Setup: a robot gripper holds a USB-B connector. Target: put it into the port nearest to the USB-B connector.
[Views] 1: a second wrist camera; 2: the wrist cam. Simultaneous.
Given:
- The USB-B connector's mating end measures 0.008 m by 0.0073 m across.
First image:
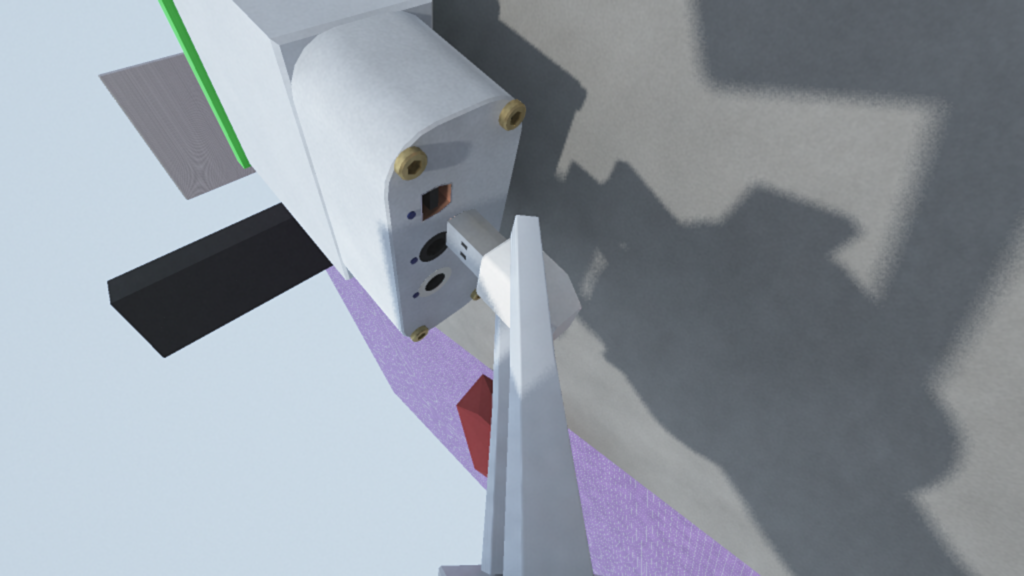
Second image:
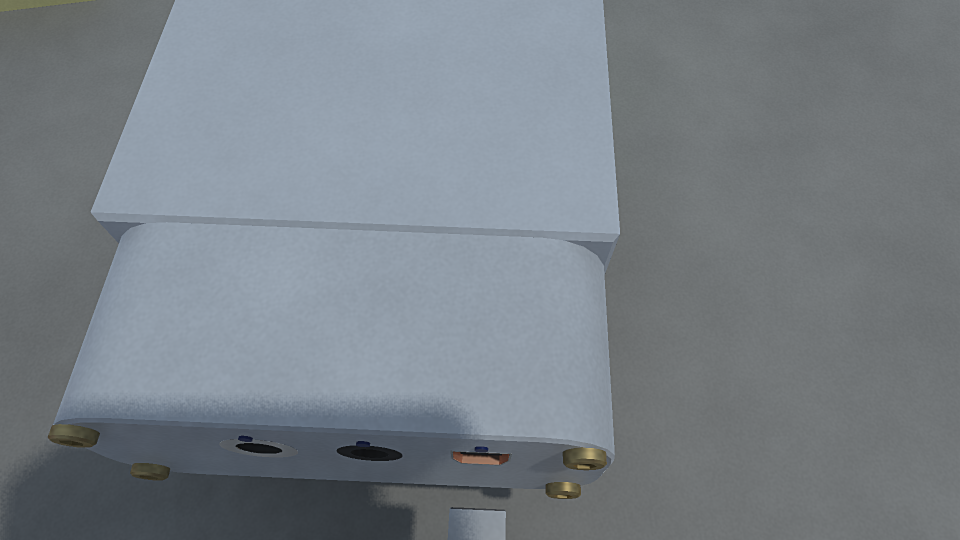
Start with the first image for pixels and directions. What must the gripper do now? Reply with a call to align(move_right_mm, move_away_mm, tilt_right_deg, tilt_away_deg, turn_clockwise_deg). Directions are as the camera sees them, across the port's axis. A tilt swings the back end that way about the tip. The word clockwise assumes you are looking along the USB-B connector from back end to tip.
align(0.0, -0.2, 0, 0, 0)
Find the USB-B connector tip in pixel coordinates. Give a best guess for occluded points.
[459, 224]
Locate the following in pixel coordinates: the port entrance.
[436, 200]
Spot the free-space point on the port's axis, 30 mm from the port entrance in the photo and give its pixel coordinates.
[531, 297]
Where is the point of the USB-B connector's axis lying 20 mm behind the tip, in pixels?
[524, 289]
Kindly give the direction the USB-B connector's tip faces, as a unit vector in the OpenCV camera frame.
[-0.68, -0.68, 0.28]
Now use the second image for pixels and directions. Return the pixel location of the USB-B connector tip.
[477, 511]
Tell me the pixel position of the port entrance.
[480, 458]
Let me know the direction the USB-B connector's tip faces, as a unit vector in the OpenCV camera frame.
[0.04, -0.88, 0.47]
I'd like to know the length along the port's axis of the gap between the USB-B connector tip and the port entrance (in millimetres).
8 mm
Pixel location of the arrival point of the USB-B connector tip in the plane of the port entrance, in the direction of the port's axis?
[479, 458]
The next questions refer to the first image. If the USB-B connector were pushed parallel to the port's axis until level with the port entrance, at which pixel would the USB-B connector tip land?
[436, 201]
